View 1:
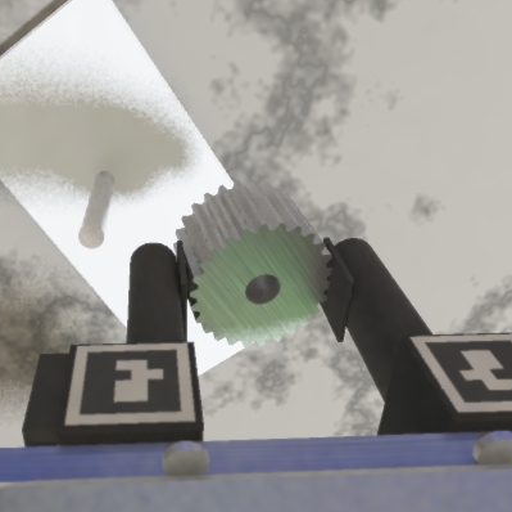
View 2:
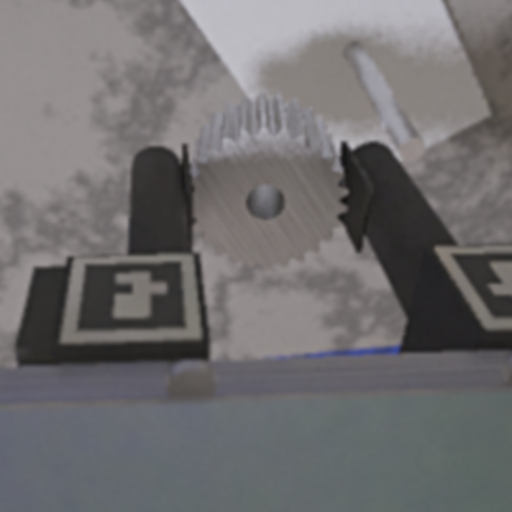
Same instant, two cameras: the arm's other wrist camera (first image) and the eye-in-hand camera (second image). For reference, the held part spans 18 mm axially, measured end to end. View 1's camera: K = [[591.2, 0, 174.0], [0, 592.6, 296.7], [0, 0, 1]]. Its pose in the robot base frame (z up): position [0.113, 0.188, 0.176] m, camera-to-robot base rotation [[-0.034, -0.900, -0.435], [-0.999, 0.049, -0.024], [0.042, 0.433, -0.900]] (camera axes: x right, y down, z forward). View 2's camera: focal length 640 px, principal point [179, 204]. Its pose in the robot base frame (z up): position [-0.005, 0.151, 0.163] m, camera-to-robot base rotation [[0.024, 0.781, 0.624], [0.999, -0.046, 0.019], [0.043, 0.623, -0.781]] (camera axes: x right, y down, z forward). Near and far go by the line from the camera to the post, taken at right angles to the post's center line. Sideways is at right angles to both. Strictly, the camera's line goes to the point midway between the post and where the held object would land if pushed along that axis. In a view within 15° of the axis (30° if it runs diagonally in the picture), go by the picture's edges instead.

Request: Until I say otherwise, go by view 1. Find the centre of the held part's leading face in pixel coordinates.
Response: [238, 241]

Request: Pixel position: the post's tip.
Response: [91, 236]

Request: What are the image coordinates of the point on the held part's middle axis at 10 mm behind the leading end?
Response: [251, 266]

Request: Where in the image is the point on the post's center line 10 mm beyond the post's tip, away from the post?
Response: [87, 253]

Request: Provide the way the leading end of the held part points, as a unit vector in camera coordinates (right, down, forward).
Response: [-0.18, -0.58, 0.80]

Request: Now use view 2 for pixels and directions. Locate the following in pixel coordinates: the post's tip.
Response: [411, 149]

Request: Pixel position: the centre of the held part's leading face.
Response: [263, 160]

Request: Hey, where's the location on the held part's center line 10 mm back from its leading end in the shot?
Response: [264, 182]

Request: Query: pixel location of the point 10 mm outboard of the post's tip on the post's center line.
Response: [428, 178]

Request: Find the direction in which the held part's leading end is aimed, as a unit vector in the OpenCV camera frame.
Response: [0.09, -0.47, 0.88]

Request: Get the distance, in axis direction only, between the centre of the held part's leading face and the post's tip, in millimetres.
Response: 3.5

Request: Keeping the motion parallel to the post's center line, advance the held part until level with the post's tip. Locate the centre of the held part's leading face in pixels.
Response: [260, 150]

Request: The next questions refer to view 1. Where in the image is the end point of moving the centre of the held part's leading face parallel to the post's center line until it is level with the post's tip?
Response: [235, 236]

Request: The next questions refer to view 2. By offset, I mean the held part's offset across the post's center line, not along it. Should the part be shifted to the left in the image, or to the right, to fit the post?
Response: It should be shifted to the right.

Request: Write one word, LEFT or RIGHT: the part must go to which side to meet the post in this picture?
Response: RIGHT

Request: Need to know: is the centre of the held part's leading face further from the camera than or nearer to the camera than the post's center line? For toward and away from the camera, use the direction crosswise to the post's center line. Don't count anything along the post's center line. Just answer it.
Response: Nearer

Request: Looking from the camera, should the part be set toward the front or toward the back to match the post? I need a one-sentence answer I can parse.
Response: It should be set toward the back.

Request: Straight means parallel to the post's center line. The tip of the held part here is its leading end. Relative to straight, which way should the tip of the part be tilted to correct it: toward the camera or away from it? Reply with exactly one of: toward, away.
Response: toward

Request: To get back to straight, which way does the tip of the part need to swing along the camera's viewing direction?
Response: Toward the camera

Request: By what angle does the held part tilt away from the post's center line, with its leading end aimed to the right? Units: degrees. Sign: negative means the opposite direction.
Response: 2
